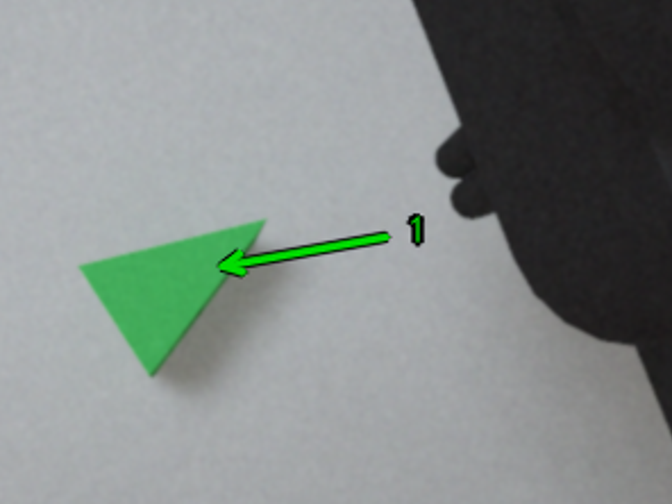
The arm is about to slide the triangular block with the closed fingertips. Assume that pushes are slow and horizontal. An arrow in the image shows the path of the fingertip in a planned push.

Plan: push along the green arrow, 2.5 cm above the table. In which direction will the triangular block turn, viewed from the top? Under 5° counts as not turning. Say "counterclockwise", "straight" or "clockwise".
counterclockwise
